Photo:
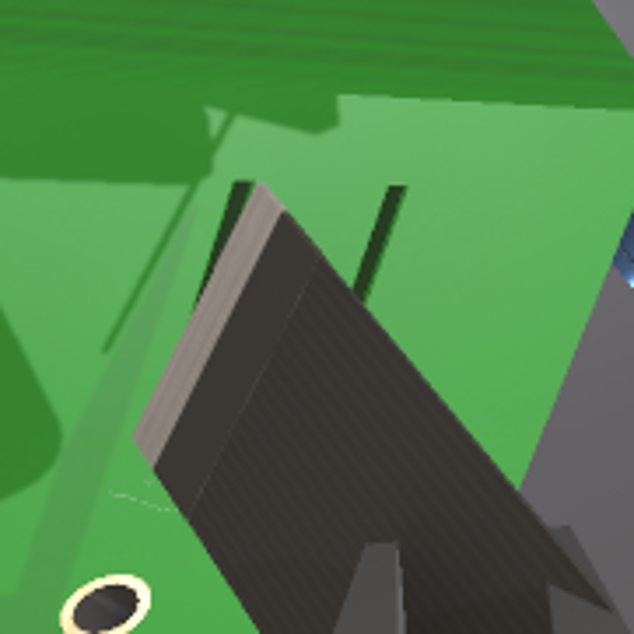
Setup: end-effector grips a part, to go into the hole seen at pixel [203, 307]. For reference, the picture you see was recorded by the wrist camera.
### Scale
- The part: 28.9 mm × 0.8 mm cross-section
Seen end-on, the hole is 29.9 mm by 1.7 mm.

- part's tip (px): x=196, y=311
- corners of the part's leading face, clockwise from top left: x=255, y=186, x=261, y=185, x=139, y=431, x=133, y=432
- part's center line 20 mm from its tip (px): x=317, y=477
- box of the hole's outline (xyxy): [156, 182, 252, 425]
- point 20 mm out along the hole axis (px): x=250, y=474
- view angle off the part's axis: 58 degrees
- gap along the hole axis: 7.2 mm
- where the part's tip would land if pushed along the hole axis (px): x=181, y=256
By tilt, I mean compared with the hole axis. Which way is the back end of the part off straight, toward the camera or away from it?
Away from the camera, by 10°.
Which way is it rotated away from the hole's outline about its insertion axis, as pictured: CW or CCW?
CW
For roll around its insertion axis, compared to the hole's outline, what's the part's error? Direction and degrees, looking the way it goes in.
Clockwise 10°
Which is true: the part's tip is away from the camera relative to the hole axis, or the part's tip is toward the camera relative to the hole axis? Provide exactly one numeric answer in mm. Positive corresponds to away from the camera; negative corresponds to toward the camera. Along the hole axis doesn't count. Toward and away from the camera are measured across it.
-7.2
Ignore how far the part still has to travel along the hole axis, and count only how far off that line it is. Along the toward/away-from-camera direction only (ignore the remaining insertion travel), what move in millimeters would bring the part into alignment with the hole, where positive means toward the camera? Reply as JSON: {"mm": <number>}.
{"mm": -7.2}
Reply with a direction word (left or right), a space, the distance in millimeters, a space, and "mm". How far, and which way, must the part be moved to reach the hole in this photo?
right 0.7 mm
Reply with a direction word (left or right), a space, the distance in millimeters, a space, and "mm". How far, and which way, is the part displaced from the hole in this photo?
left 0.7 mm
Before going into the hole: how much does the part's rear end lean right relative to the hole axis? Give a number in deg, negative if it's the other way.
+17
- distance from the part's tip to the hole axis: 7.3 mm
